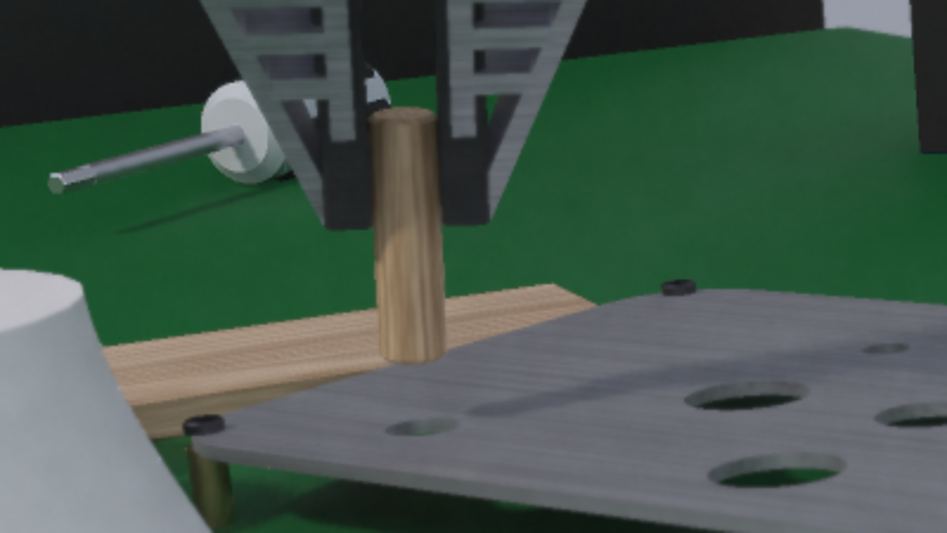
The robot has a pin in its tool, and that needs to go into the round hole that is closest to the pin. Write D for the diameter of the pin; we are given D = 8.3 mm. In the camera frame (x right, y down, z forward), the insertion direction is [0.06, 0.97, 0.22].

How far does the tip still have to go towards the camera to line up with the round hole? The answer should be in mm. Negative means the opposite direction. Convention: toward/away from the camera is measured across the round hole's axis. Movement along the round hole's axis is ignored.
1
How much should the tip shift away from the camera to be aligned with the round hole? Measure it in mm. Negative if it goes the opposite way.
-1
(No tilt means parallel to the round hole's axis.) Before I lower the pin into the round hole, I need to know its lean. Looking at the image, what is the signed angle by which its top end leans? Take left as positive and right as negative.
-3°
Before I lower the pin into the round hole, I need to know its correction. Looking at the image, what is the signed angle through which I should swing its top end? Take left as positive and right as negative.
3°
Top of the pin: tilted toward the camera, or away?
Toward
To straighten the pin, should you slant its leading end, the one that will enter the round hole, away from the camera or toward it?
toward
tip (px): [413, 356]
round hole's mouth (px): [423, 427]
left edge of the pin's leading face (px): [384, 358]
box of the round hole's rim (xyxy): [385, 418, 461, 436]
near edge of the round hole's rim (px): [424, 435]
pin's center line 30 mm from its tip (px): [402, 120]
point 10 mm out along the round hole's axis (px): [415, 348]
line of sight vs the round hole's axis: 77 deg
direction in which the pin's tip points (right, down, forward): [-0.01, 0.96, 0.28]
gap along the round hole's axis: 9 mm
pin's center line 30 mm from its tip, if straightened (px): [388, 118]
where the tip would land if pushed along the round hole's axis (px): [420, 425]
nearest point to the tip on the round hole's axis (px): [416, 358]
